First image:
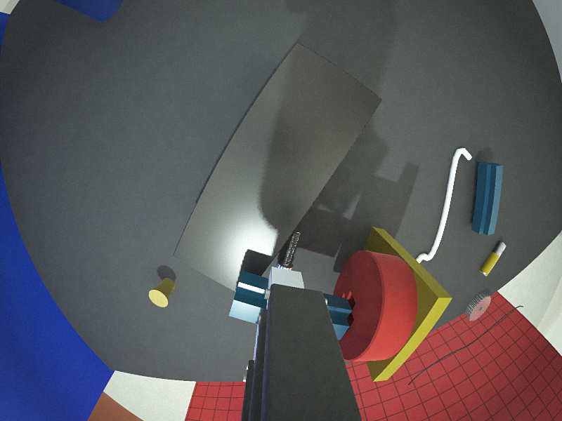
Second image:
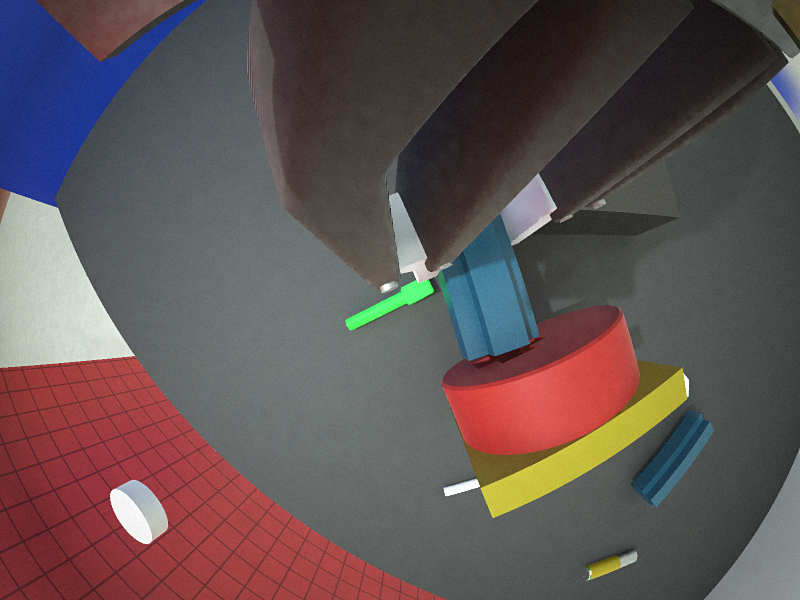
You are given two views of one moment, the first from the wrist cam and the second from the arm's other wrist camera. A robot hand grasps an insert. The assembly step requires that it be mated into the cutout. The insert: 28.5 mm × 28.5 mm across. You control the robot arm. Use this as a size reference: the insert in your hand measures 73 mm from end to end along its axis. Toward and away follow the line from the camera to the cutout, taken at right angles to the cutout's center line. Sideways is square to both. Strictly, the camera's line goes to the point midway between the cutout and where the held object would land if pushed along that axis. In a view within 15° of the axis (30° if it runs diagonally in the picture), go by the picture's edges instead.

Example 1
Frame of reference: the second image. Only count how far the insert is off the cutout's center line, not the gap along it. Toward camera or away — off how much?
4.9 mm toward the camera.

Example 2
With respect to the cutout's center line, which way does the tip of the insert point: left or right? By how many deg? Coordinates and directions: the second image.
Left, 5.7°

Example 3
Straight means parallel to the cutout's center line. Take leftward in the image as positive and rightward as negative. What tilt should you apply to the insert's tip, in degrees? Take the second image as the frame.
-5.7°

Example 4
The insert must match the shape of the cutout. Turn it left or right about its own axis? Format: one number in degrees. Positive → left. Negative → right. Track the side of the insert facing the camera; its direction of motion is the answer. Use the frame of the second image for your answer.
2.8

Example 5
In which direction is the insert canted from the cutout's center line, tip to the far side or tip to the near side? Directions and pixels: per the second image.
Near side

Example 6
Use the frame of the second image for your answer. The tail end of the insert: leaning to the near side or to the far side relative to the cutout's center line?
Far side

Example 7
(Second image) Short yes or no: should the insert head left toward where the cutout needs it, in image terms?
No

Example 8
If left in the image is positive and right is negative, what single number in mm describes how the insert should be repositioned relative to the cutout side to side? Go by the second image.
-2.3 mm
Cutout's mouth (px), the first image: [345, 312]
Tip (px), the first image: [339, 319]
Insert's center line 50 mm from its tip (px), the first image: [270, 304]
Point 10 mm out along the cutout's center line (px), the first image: [332, 311]
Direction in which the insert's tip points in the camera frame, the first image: [0.95, 0.31, 0.09]
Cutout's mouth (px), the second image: [507, 351]
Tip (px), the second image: [500, 347]
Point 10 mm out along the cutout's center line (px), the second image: [499, 328]
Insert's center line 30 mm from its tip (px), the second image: [477, 271]
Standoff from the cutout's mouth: 3.7 mm
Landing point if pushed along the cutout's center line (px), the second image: [503, 356]
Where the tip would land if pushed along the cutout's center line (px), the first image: [344, 319]

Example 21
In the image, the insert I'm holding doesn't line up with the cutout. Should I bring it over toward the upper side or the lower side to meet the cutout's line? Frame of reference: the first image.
upper

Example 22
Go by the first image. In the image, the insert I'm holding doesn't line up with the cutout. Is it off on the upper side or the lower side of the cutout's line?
lower
